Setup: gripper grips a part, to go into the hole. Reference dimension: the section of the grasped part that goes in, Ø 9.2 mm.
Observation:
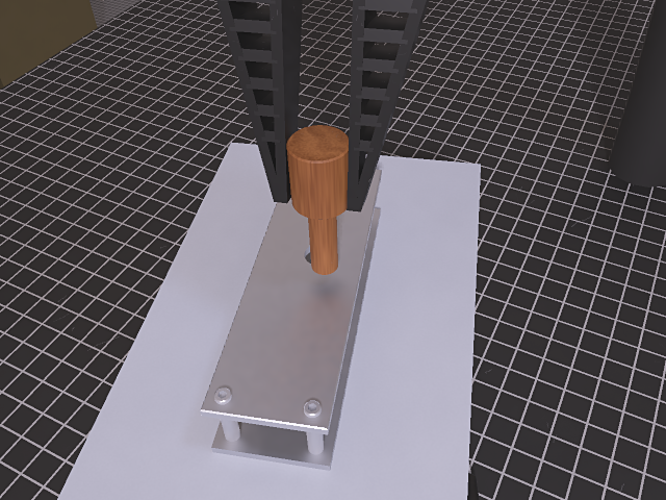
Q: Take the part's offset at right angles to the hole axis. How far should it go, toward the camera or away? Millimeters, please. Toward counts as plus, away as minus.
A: -12 mm
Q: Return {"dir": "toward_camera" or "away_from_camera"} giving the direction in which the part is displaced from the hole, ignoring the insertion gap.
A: {"dir": "toward_camera"}
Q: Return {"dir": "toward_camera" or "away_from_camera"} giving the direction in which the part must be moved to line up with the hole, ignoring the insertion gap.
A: {"dir": "away_from_camera"}
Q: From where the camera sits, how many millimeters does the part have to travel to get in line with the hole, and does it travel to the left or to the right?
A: 2 mm, to the left
